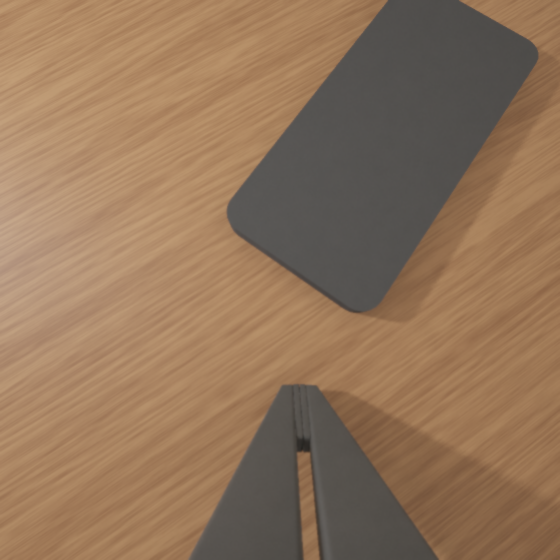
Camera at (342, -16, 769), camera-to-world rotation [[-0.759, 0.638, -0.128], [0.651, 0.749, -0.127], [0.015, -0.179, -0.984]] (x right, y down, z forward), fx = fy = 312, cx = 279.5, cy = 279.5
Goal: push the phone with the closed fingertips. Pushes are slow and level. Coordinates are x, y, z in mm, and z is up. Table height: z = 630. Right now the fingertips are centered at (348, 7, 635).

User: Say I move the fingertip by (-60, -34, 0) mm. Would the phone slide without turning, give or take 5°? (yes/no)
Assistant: yes

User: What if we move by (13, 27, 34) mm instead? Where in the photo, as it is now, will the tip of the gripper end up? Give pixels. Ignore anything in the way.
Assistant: (334, 517)

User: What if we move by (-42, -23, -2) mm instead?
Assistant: (335, 284)
